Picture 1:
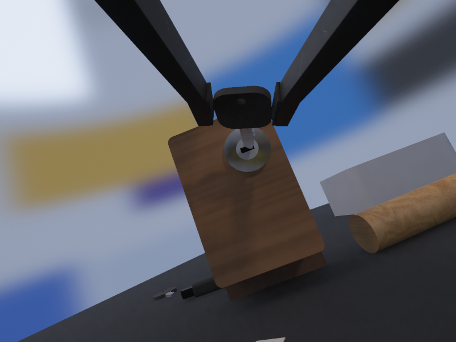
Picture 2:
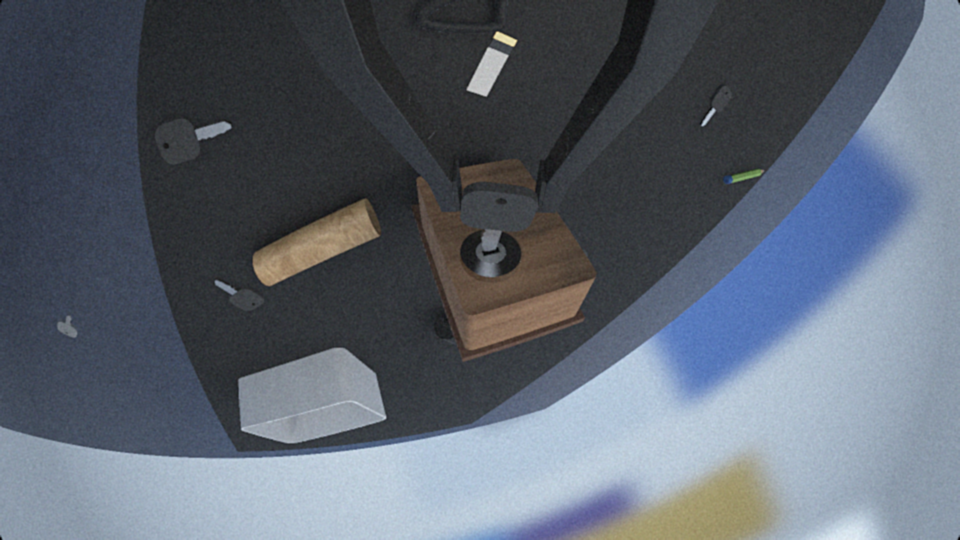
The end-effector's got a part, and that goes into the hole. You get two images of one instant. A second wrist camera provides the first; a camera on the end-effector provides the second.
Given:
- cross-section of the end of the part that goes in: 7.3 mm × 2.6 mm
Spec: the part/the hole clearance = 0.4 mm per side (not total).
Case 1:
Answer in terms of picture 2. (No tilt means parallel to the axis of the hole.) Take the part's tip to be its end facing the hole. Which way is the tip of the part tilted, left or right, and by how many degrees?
Left, 5 degrees
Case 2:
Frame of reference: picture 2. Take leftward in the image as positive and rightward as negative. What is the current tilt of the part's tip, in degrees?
5°
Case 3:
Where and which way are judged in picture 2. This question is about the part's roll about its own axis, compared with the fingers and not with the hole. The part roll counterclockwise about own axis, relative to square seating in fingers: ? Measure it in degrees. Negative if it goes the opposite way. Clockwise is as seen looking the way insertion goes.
-2
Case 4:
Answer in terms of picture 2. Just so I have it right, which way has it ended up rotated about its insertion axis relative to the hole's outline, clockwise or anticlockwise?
Clockwise
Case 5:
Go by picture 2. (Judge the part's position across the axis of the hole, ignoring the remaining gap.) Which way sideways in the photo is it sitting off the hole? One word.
left
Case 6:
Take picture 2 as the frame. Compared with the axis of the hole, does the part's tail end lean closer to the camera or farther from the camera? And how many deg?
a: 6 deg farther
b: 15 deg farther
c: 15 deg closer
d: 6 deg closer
c
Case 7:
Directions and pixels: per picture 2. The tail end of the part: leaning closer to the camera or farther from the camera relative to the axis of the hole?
Closer
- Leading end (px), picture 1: (250, 146)
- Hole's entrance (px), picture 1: (247, 148)
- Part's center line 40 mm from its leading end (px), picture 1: (241, 101)
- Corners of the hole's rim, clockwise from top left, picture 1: (239, 148), (252, 143), (254, 148), (241, 153)
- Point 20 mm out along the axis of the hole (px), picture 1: (245, 139)
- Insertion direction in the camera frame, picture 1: [0.11, 0.16, 0.98]
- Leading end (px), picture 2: (486, 248)
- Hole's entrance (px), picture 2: (490, 251)
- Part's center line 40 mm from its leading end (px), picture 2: (500, 199)
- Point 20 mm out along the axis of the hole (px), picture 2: (493, 220)
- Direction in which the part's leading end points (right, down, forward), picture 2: [-0.10, 0.35, 0.93]
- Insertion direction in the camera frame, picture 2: [-0.04, 0.59, 0.81]
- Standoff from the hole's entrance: 2.9 mm
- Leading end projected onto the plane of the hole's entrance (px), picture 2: (486, 252)
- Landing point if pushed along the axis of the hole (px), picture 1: (250, 147)
